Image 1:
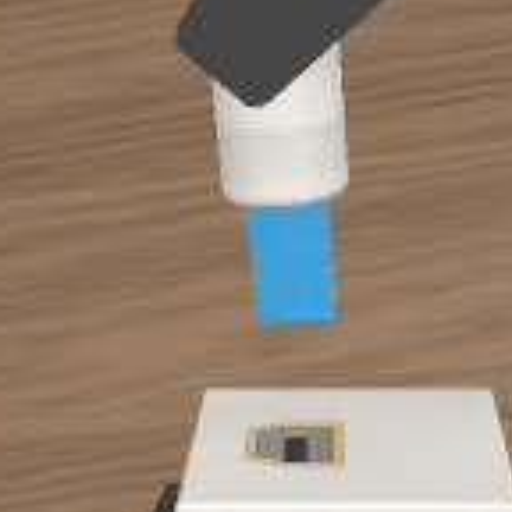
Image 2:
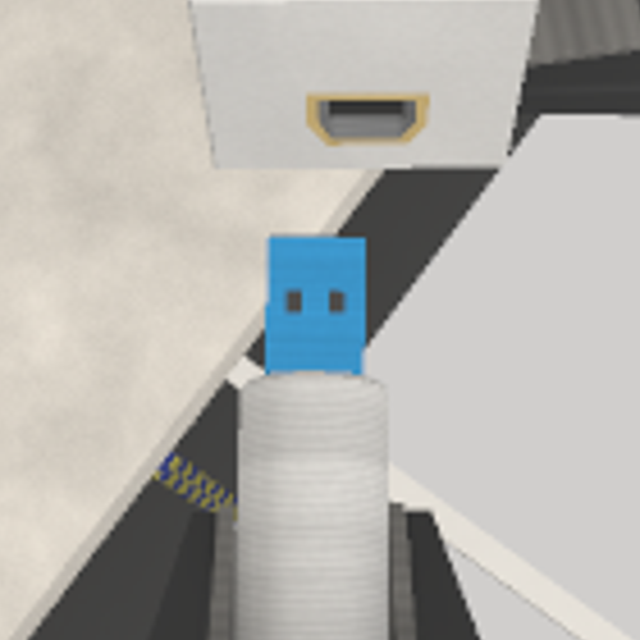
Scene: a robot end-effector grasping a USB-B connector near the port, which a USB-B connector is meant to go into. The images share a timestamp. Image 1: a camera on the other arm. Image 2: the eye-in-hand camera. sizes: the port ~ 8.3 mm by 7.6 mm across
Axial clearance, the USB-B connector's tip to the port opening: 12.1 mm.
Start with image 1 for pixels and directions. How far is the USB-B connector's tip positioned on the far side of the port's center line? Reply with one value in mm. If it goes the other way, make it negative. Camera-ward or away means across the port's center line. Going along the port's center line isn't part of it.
4
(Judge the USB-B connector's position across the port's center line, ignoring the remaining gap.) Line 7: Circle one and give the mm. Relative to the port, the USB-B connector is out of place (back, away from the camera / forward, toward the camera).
Back, away from the camera, 4 mm
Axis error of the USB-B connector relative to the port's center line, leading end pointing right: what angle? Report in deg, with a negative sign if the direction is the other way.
4
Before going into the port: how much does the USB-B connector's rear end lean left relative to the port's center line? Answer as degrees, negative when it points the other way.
4
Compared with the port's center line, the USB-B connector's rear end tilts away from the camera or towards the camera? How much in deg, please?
away, 1°
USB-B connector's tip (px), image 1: x=297, y=311
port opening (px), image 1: x=295, y=443
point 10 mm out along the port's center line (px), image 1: x=294, y=347
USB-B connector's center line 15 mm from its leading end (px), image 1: x=283, y=159
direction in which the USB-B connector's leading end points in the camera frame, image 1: [0.07, 0.94, 0.34]
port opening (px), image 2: x=367, y=119
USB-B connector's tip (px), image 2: x=316, y=249
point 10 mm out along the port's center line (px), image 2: x=368, y=226
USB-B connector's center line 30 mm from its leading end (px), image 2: x=312, y=607
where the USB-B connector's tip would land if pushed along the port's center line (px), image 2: x=316, y=119
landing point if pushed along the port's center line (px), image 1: x=298, y=425
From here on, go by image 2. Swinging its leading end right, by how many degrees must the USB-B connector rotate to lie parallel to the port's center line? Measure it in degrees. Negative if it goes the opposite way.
-1
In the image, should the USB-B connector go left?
No
